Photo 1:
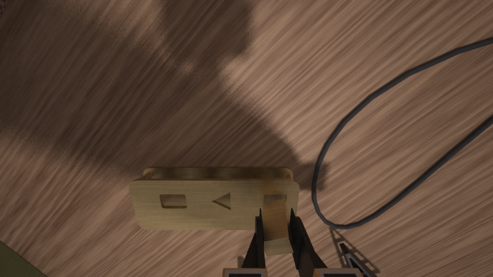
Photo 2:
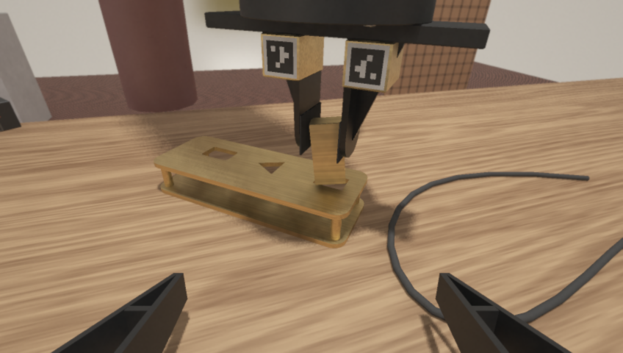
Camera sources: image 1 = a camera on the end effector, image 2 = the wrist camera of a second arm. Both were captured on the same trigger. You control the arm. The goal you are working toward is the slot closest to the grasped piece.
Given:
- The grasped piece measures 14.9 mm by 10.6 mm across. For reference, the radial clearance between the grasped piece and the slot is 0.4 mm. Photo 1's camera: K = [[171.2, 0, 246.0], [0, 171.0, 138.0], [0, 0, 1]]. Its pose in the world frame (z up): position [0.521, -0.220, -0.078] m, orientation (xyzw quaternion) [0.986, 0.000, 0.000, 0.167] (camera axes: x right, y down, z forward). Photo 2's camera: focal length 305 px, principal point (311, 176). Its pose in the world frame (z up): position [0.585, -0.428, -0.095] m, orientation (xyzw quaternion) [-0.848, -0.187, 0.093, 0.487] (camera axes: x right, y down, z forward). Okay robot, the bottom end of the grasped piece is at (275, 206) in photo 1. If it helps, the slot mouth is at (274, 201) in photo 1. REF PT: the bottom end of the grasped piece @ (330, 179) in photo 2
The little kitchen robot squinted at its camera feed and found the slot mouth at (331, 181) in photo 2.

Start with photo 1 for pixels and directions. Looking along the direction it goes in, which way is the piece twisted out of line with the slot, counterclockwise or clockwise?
It's twisted 20° counterclockwise out of line.
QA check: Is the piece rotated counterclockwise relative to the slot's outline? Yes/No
Yes
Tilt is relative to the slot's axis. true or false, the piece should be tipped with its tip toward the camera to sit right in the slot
true
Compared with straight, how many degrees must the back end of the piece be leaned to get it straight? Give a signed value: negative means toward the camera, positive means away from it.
+3°
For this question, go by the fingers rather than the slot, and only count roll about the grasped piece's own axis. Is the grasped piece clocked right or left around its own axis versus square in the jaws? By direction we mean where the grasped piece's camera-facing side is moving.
left
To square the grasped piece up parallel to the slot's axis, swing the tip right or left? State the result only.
left
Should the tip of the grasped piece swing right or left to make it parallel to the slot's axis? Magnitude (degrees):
left, 7°
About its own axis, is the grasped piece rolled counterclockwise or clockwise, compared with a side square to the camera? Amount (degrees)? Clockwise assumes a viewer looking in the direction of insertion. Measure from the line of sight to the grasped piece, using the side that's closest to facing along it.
counterclockwise, 15°
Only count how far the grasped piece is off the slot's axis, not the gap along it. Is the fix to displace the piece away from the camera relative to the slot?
No
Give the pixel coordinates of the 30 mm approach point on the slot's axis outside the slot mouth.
(283, 239)
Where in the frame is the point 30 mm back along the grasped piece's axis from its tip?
(277, 246)
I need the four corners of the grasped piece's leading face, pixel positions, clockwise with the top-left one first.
(263, 202), (284, 198), (288, 210), (267, 214)
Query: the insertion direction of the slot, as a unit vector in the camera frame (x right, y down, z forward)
[0.00, -0.33, 0.94]
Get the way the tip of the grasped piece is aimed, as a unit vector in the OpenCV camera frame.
[0.14, -0.31, 0.94]
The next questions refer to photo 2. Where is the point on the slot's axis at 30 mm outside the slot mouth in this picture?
(334, 125)
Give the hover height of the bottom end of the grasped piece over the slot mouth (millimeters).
2.3 mm
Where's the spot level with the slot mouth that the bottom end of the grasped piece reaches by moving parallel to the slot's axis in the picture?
(330, 183)
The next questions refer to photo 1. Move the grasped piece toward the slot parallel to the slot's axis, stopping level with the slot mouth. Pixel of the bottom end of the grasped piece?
(275, 204)
